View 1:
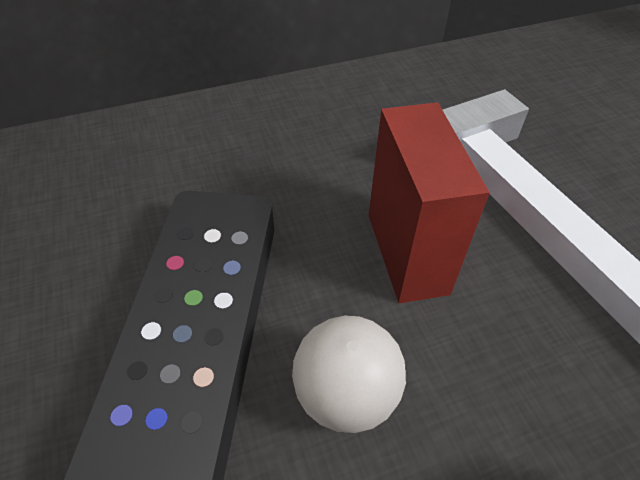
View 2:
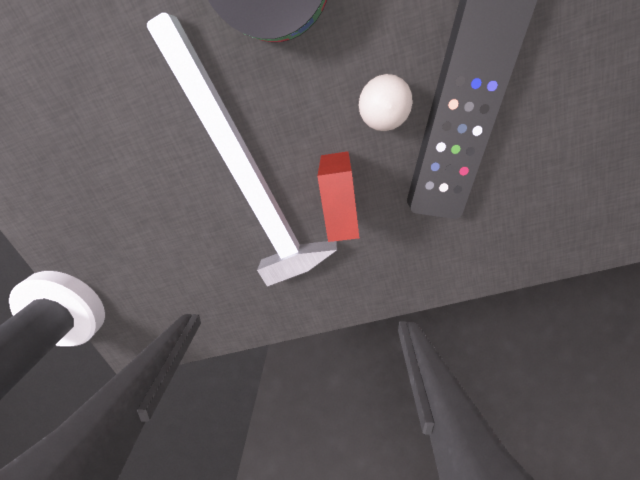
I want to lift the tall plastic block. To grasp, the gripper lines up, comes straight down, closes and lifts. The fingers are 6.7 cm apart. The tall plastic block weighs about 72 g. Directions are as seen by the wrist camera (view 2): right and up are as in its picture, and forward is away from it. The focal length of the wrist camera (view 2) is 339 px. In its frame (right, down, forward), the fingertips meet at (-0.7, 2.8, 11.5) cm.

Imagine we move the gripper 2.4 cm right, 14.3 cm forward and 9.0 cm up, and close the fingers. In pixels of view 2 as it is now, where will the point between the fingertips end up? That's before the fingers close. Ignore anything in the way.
(341, 157)

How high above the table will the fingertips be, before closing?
3.8 cm

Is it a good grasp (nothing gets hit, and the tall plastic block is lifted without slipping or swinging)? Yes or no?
No
